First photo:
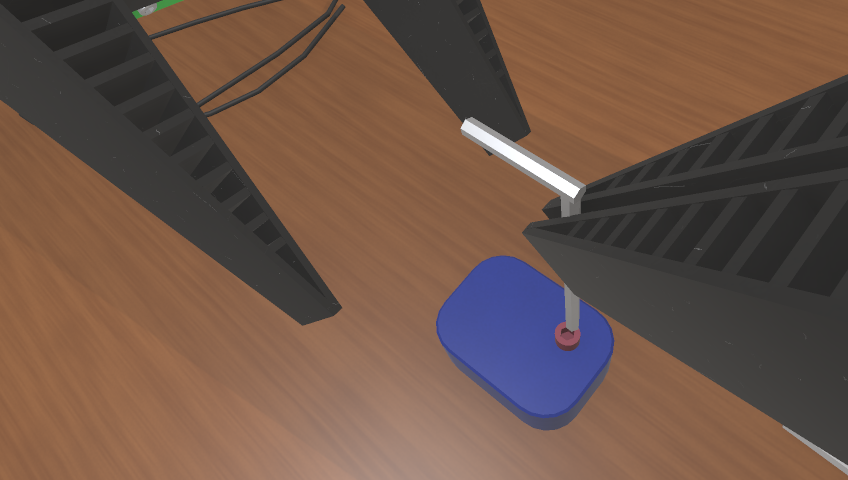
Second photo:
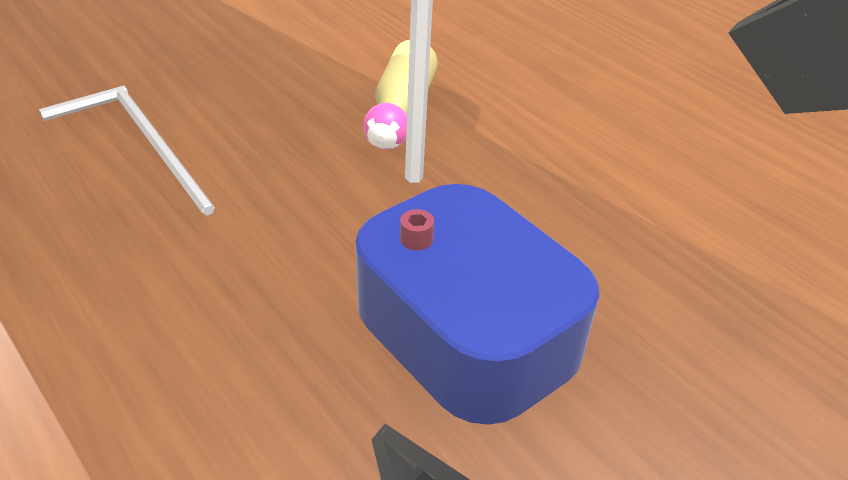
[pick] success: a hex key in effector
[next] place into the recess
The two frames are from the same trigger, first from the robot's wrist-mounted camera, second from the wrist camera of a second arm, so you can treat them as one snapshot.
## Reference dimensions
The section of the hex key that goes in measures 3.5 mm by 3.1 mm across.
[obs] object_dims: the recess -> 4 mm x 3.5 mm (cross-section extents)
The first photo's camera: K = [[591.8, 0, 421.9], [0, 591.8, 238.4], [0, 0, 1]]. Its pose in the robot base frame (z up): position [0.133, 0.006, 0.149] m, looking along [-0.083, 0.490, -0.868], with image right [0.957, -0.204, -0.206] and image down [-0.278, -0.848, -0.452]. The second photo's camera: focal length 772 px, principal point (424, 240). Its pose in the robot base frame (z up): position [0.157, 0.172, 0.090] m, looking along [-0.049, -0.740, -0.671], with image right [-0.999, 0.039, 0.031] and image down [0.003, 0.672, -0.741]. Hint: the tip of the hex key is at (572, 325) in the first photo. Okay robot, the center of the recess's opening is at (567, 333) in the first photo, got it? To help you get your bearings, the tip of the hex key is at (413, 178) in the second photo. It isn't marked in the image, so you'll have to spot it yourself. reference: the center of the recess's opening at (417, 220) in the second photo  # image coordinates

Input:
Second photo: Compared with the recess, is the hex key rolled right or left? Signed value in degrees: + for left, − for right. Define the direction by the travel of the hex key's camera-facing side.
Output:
2.2
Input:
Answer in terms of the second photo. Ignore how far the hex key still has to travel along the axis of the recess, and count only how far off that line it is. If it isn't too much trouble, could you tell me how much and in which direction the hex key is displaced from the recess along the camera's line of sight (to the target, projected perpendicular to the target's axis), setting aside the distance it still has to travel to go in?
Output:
1.2 mm away from the camera
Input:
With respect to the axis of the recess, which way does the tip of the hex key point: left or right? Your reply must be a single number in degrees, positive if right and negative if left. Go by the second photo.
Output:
-0.8
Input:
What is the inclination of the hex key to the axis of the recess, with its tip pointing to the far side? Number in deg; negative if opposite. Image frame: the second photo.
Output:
0.9
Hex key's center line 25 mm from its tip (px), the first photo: (572, 287)
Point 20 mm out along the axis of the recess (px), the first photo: (568, 307)
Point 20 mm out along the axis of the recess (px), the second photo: (420, 137)
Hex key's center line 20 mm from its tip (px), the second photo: (417, 89)
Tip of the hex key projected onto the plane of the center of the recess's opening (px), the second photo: (412, 216)
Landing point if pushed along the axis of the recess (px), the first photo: (572, 337)
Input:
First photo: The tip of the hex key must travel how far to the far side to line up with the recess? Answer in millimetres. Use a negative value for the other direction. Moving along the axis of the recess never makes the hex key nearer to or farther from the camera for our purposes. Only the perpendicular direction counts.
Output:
0.9
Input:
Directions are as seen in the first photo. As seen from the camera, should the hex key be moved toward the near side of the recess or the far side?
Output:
far
